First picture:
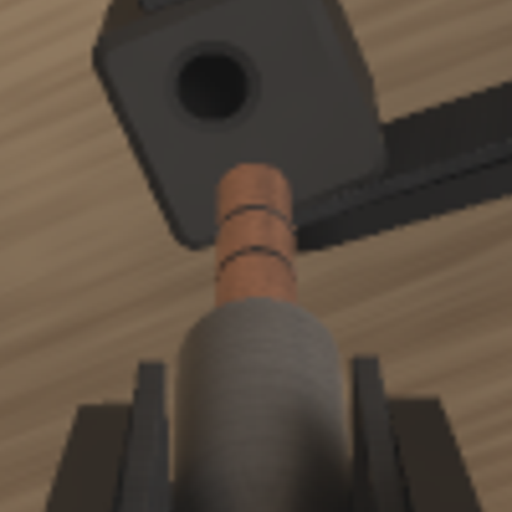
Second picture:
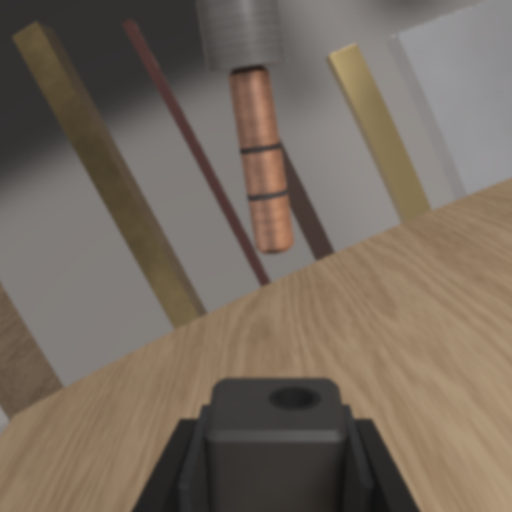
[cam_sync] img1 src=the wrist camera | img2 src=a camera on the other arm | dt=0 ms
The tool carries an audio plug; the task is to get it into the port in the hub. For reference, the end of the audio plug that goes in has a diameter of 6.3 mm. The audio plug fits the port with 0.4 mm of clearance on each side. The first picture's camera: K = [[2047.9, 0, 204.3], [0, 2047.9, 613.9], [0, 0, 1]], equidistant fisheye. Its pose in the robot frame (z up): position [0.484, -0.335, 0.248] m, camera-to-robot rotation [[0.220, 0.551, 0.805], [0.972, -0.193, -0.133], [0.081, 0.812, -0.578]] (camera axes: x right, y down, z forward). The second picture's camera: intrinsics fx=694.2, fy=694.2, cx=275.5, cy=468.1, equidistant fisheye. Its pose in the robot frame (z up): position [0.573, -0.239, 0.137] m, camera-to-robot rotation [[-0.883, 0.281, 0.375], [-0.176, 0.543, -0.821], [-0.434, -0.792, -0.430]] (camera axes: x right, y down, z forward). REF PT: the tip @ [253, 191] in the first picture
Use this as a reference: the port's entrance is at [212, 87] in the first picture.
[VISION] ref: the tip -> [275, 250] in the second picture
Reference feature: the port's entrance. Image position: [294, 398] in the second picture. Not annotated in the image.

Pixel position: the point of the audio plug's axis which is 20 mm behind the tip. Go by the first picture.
[256, 303]
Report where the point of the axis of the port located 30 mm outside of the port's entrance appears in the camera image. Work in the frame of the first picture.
[202, 175]
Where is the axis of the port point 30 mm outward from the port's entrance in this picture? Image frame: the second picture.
[296, 237]
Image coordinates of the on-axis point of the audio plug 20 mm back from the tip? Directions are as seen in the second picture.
[257, 129]
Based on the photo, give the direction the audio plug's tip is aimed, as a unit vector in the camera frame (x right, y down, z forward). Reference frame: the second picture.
[0.14, 0.85, 0.51]
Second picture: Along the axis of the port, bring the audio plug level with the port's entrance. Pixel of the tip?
[275, 406]
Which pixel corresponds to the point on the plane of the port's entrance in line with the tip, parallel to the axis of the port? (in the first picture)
[256, 105]
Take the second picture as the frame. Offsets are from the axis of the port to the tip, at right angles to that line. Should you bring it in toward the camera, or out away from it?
Out away from it
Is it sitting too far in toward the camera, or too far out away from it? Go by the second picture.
Too far in toward the camera
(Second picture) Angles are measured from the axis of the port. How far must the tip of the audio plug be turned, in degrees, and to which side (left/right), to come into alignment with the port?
8.2 degrees, left
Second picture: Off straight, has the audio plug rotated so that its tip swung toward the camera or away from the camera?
Toward the camera
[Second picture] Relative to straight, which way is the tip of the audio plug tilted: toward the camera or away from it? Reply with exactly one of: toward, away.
toward
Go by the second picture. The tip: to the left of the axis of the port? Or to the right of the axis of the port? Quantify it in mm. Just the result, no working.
Left, 3.4 mm
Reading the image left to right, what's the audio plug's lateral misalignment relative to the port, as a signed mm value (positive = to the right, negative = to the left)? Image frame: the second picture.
-3.4 mm
